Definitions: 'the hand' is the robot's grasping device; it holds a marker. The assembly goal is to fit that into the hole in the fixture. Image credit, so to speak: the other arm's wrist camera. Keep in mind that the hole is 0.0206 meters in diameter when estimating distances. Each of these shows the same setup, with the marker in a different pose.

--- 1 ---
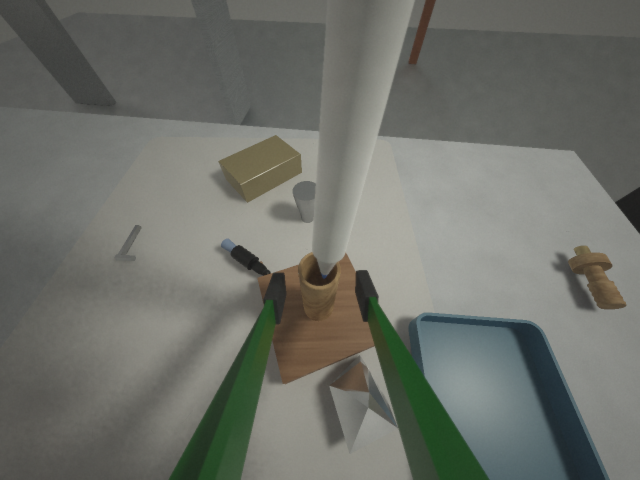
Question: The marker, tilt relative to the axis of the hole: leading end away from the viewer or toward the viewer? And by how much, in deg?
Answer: 5° toward
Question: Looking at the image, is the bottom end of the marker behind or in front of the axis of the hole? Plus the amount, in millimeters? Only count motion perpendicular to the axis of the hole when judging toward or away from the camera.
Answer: 6 mm in front
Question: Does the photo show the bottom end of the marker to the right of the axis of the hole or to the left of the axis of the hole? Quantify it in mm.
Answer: 3 mm right
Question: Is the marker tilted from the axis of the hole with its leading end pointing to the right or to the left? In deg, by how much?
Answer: 3° left
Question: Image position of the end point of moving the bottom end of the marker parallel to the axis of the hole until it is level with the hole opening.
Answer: [323, 279]

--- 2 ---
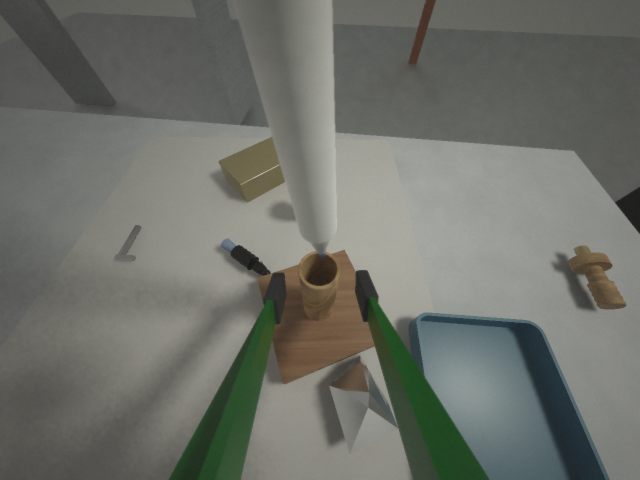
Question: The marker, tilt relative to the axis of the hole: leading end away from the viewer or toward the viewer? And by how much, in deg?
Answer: 3° away
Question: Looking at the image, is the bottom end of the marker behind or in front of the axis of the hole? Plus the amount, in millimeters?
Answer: 1 mm in front
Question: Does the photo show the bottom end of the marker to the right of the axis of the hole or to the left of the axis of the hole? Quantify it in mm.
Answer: 1 mm right
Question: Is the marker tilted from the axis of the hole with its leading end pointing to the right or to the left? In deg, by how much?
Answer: 5° right
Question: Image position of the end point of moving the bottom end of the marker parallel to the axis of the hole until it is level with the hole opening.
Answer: [321, 270]

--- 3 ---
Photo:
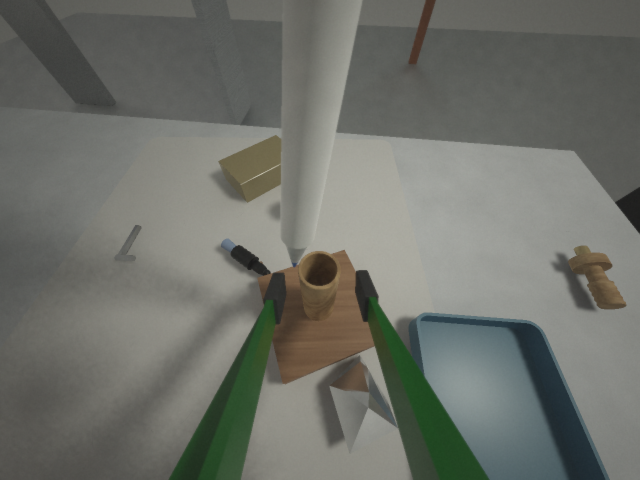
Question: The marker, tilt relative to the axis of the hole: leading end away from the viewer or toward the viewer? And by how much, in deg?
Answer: 4° toward
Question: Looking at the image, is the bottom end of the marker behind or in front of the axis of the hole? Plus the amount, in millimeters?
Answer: 0 mm
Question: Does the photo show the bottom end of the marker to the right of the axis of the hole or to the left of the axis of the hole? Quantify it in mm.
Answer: 14 mm left
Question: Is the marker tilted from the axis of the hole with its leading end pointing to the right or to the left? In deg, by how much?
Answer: 8° left
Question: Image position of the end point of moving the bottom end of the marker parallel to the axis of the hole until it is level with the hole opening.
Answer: [295, 271]

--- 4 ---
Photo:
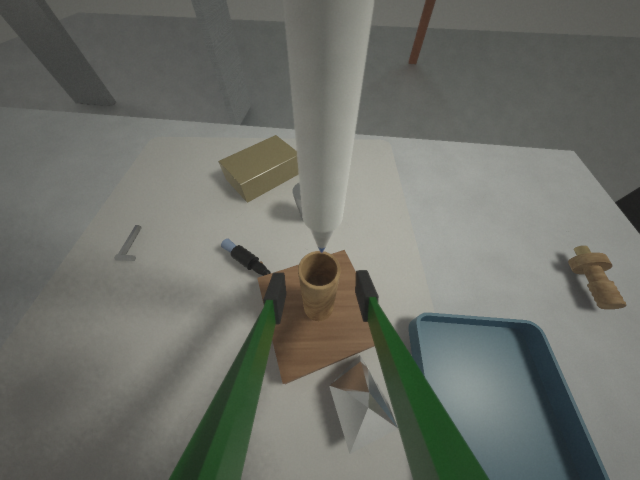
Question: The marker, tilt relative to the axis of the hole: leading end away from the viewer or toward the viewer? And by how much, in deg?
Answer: 0°
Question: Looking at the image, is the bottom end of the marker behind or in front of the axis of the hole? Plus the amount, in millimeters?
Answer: 1 mm in front
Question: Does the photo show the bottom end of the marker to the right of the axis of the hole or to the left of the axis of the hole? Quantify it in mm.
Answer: 1 mm right
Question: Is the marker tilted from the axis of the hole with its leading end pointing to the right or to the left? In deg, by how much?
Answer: 0°
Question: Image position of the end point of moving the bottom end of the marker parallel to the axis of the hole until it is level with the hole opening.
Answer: [320, 271]

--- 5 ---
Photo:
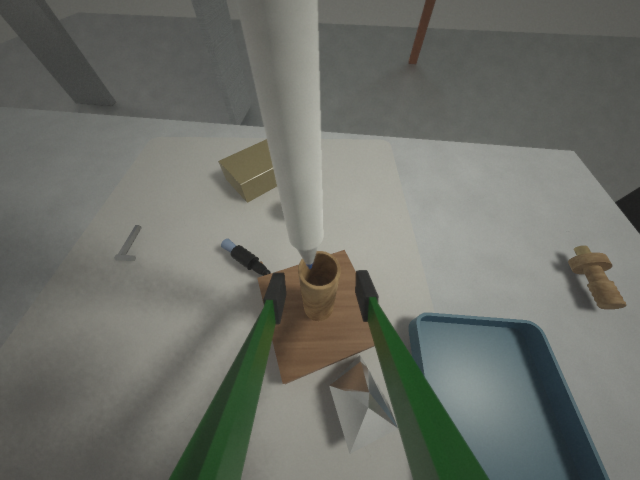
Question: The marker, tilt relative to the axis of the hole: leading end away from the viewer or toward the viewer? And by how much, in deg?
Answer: 5° toward
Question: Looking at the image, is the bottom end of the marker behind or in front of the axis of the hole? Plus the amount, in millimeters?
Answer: 3 mm in front
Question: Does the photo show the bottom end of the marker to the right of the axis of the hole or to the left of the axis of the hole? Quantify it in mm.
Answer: 5 mm left
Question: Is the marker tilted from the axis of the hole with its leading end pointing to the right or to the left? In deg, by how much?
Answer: 2° right
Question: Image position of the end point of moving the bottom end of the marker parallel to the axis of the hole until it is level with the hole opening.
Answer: [310, 273]

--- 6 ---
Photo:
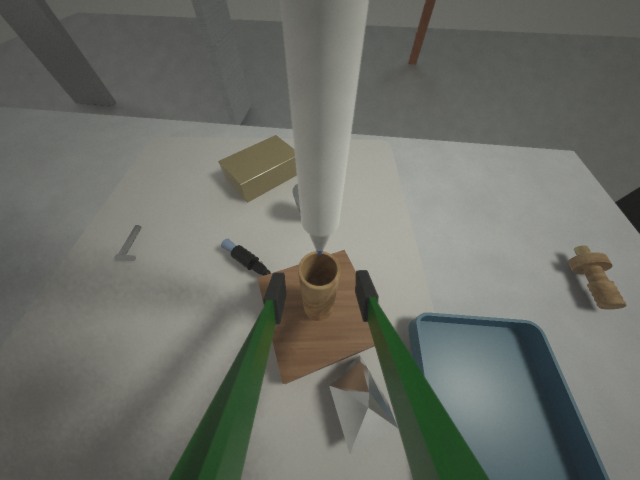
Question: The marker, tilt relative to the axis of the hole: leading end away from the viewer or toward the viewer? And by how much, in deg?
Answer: 0°
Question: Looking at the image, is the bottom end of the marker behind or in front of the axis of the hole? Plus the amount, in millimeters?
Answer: 0 mm
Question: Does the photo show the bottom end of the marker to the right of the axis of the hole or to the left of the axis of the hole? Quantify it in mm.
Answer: 0 mm
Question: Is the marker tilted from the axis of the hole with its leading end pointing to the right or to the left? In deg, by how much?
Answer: 0°
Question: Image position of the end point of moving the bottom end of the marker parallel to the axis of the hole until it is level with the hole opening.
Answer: [319, 268]

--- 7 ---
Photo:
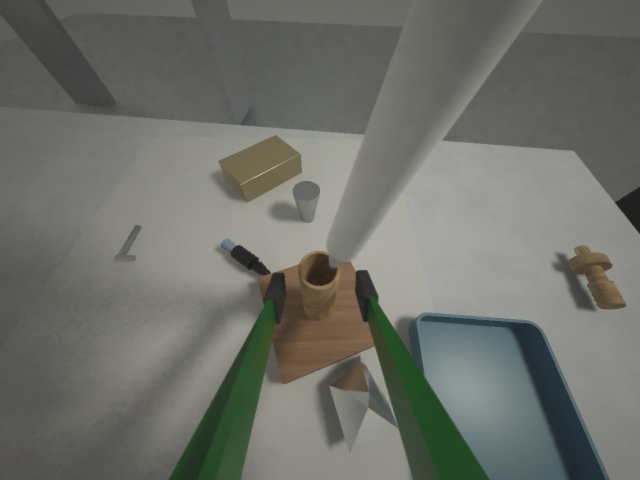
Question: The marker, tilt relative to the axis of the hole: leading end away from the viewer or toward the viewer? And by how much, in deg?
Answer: 4° away
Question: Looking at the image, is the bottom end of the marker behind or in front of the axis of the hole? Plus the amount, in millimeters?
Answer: 3 mm in front
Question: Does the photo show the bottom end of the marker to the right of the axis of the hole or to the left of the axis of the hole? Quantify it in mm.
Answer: 7 mm right
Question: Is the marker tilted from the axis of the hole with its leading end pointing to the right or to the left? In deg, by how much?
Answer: 8° left
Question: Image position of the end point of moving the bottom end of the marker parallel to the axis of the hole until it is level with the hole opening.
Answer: [330, 275]

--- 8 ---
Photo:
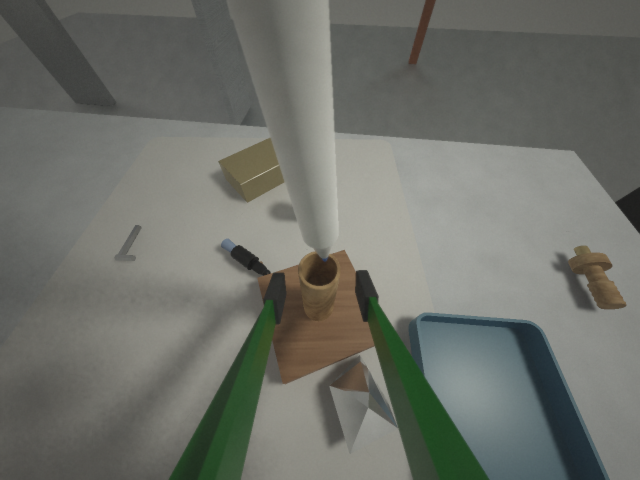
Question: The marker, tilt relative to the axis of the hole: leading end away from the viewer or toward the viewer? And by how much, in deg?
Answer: 3° away
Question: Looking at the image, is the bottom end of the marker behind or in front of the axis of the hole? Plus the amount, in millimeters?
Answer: 1 mm in front
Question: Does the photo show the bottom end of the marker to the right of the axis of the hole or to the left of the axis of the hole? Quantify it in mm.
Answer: 3 mm right
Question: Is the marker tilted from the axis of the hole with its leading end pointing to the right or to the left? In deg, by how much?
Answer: 6° right
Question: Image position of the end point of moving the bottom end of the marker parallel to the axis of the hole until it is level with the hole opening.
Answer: [324, 271]
